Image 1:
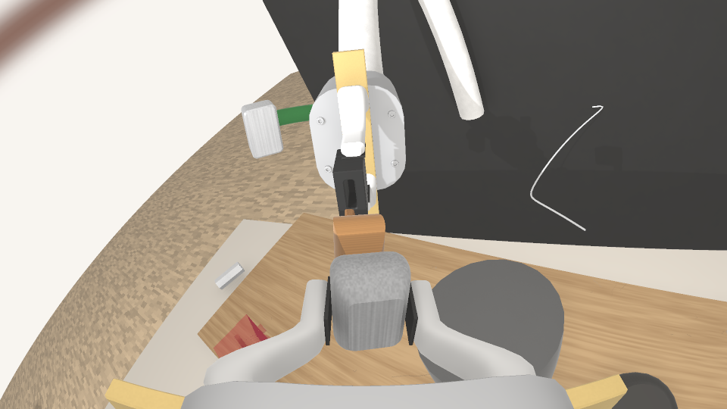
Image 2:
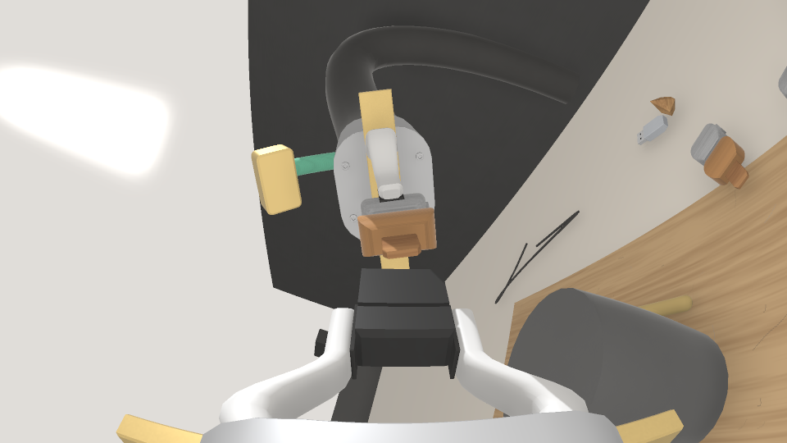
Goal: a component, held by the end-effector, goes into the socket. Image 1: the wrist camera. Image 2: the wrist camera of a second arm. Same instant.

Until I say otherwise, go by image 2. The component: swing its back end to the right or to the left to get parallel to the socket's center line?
Right
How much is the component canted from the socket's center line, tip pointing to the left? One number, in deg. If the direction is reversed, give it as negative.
-3
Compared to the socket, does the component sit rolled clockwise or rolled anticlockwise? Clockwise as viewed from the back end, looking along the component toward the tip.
Clockwise
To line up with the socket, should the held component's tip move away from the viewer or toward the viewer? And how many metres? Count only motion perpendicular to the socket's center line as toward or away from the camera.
0.000 m
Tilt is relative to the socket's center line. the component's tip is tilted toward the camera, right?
yes
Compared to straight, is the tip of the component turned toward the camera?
Yes
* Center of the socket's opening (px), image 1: (350, 194)
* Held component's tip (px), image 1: (348, 220)
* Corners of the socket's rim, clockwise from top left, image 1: (343, 180), (353, 179), (357, 208), (347, 209)
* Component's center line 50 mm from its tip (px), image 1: (370, 307)
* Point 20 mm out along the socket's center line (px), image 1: (348, 219)
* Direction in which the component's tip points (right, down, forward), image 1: [-0.16, -0.47, 0.86]
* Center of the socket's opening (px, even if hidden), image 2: (401, 286)
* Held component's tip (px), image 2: (402, 253)
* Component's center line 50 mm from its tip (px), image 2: (394, 217)
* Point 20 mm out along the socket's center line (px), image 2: (399, 253)
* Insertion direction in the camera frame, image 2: [0.01, 0.44, -0.90]
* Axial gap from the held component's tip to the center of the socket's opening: 0.020 m
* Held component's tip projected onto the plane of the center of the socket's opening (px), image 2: (404, 285)
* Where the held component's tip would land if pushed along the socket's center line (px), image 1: (350, 196)
